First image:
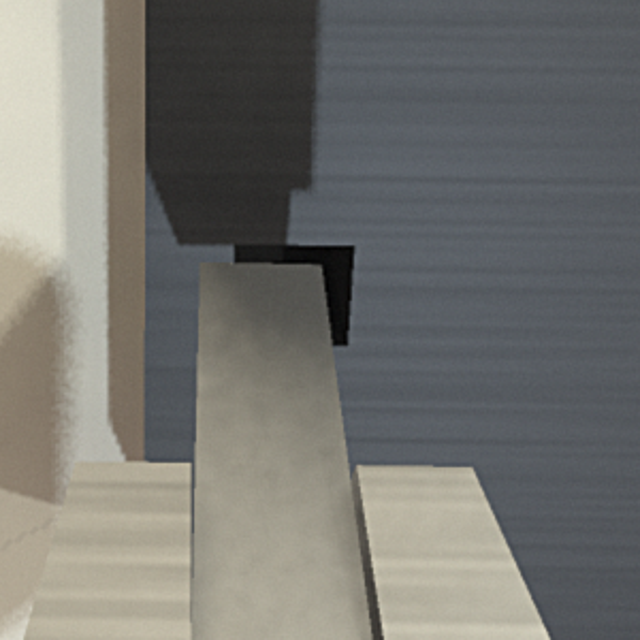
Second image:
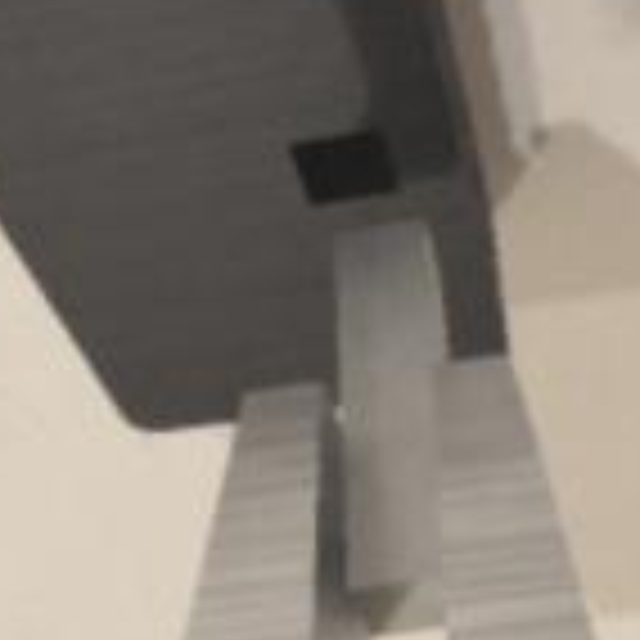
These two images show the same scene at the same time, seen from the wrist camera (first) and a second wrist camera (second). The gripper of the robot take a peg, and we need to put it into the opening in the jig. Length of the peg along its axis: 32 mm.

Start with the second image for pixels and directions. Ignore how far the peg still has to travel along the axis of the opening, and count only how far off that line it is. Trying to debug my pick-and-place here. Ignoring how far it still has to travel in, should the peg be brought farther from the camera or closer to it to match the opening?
Closer

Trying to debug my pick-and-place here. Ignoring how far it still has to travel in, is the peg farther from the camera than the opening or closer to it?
Farther

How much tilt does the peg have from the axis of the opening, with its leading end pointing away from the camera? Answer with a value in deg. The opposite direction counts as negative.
0

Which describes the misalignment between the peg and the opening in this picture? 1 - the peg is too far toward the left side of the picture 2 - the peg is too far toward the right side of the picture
2

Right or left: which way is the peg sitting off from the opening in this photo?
right
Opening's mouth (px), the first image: (291, 296)
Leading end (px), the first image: (258, 314)
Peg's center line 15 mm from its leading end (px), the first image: (266, 471)
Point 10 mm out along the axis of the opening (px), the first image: (303, 382)
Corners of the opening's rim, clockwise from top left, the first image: (233, 243), (355, 245), (348, 347), (230, 345)
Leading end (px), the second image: (388, 254)
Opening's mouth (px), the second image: (345, 168)
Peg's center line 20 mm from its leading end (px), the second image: (403, 451)
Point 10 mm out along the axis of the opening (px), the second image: (346, 251)
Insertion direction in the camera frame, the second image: [-0.03, -0.67, 0.74]
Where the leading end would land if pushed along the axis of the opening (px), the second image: (385, 190)
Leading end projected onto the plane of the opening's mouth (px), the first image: (252, 251)

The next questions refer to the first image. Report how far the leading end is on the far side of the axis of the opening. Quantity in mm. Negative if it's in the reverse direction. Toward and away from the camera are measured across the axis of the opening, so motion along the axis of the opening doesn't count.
-4.2
